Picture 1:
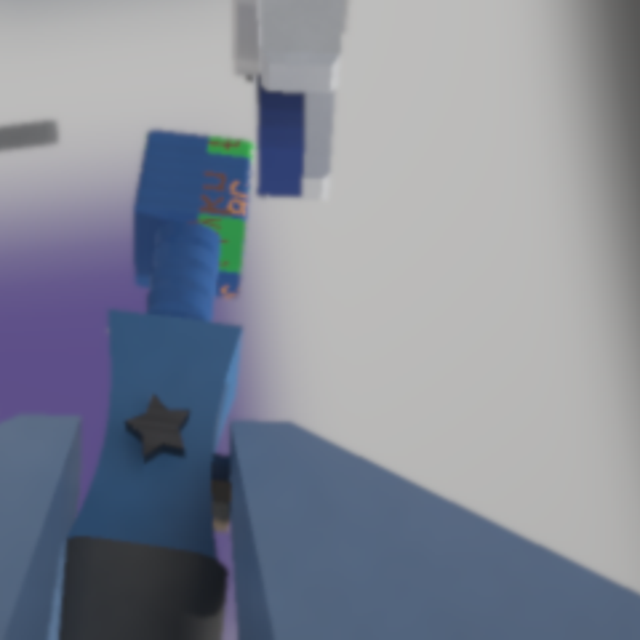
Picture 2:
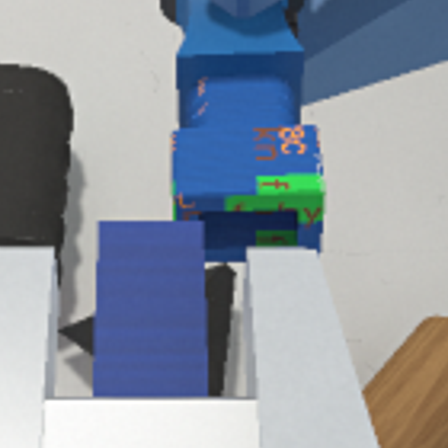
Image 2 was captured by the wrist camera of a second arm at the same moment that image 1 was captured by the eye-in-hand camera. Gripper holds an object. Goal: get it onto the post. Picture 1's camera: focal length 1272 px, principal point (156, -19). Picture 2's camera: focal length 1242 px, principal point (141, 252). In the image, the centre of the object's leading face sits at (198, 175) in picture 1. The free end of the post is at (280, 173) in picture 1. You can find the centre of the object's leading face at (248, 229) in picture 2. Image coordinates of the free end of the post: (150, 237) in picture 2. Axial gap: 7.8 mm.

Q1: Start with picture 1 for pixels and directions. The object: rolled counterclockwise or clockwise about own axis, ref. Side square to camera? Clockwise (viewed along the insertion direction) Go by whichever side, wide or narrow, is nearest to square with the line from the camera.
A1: Counterclockwise

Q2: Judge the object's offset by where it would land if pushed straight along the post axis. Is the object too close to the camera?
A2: Yes.

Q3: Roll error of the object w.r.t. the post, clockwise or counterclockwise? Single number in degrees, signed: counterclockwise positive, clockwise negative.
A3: -3

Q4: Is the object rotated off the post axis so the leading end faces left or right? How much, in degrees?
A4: 3° right

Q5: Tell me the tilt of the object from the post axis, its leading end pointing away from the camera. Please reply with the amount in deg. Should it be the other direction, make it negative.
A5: 0
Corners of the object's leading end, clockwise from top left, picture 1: (146, 126), (255, 138), (247, 221), (147, 209)
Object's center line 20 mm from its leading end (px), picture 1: (174, 347)
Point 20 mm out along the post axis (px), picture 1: (277, 330)
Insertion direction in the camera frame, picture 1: [0.08, -0.73, 0.68]
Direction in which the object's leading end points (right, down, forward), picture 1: [0.14, -0.73, 0.67]
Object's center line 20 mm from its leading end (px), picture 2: (239, 98)
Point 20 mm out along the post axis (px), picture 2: (150, 86)
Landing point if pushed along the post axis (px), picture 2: (251, 290)
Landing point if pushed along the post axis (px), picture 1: (202, 117)
